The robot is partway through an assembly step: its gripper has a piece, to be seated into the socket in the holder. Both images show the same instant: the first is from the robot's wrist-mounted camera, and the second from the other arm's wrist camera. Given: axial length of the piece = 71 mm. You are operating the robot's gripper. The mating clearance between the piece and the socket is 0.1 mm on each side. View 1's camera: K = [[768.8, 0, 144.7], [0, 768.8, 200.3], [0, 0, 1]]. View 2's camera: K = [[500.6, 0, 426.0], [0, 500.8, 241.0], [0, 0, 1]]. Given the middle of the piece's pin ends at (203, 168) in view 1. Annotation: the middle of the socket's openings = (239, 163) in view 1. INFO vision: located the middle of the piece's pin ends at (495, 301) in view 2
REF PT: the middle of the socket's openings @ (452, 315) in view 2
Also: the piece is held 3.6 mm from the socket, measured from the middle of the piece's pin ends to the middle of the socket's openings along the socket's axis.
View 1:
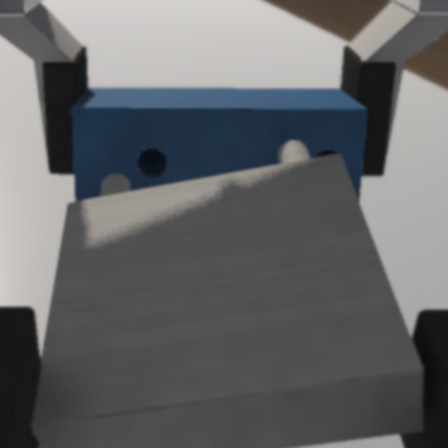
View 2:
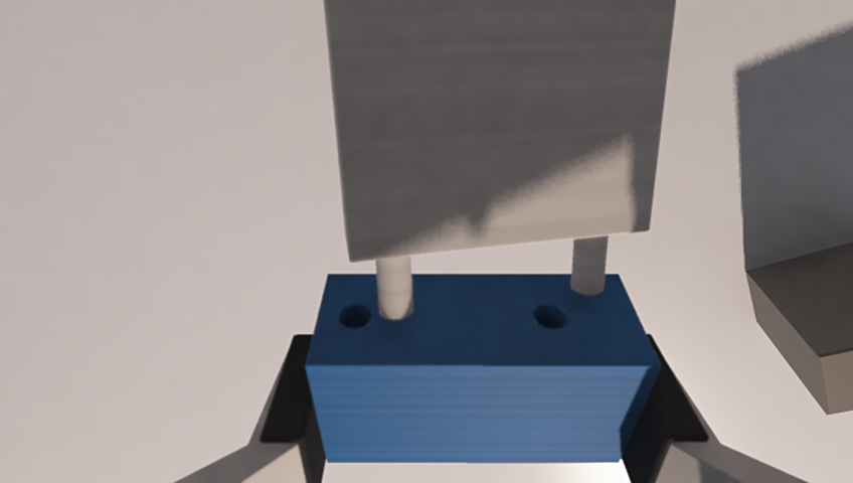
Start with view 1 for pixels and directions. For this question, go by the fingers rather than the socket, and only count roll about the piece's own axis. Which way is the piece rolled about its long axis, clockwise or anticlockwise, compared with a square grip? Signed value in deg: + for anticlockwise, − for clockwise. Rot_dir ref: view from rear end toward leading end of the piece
+13
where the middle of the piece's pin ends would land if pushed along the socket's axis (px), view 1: (202, 164)
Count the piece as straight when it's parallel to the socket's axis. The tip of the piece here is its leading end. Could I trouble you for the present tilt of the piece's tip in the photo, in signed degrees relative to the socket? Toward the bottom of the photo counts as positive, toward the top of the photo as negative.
-18°
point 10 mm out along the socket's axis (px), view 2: (454, 278)
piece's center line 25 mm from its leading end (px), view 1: (209, 236)
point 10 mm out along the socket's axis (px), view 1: (242, 174)
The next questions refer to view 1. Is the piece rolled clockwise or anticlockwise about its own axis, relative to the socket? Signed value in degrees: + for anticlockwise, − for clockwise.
+12
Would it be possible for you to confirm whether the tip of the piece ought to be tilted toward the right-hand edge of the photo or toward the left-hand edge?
It ought to be tilted toward the right-hand edge.
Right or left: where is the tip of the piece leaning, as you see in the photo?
left
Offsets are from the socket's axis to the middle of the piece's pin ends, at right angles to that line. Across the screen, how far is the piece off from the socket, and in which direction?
8.3 mm to the left
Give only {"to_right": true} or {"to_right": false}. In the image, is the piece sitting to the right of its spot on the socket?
{"to_right": false}
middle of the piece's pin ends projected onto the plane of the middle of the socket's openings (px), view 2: (493, 314)
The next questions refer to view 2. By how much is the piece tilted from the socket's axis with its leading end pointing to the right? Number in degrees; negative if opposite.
+4
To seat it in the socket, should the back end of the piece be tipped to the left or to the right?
right
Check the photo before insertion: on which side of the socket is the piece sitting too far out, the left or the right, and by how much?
The right, 8.2 mm
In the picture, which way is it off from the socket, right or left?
right
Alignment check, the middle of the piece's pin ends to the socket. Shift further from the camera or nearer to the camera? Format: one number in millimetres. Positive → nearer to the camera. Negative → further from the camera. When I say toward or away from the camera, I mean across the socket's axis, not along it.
+1.3
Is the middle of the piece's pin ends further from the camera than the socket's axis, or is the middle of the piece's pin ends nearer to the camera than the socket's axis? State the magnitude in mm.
1.3 mm further
